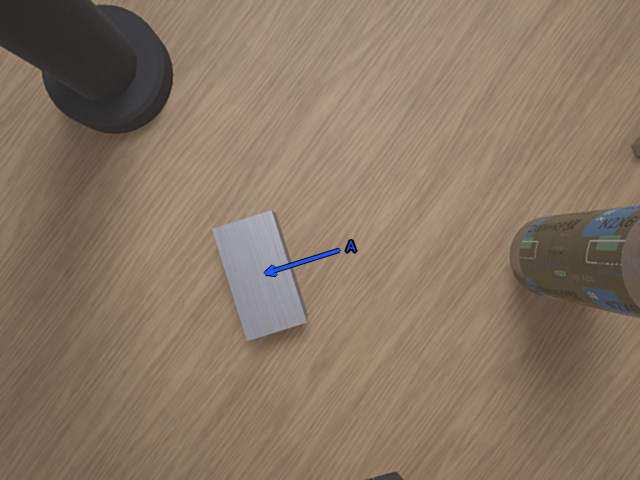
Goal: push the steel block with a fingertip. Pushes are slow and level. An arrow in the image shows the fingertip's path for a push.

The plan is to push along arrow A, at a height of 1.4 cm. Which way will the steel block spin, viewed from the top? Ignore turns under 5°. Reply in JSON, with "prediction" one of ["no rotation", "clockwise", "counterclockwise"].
{"prediction": "no rotation"}
